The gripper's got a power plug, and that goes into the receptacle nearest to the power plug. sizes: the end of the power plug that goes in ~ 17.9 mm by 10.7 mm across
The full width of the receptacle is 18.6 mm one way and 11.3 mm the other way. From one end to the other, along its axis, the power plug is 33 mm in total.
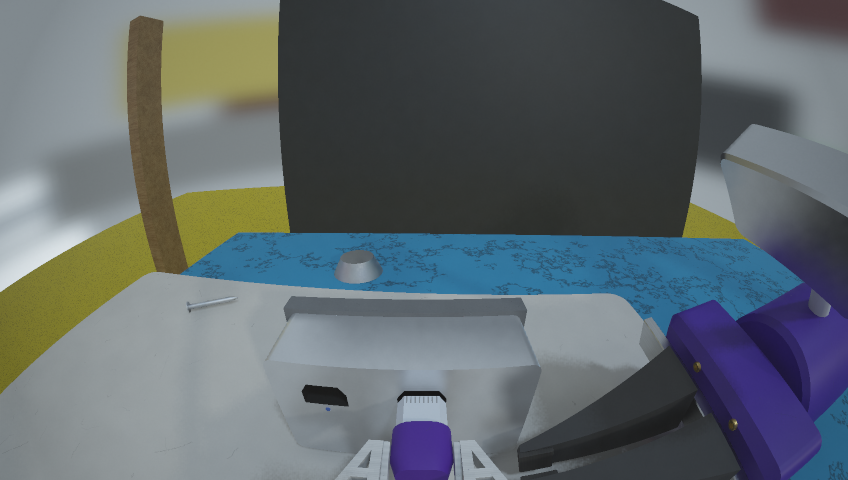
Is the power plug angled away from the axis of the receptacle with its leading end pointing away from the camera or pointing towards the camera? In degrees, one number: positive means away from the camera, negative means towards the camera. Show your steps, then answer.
If it were straight, the power plug would be seen about 51° from end-on
It's seen about 48° from end-on
Its tail end leans 51 - 48 = 3° towards the camera, so its leading end points away from the camera
Answer: 3
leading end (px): (421, 405)
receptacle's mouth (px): (421, 400)
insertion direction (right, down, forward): [0.00, -0.36, 0.93]
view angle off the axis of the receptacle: 50 deg
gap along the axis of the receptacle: 1.9 mm
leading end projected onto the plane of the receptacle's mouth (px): (421, 401)
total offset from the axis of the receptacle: 0.3 mm
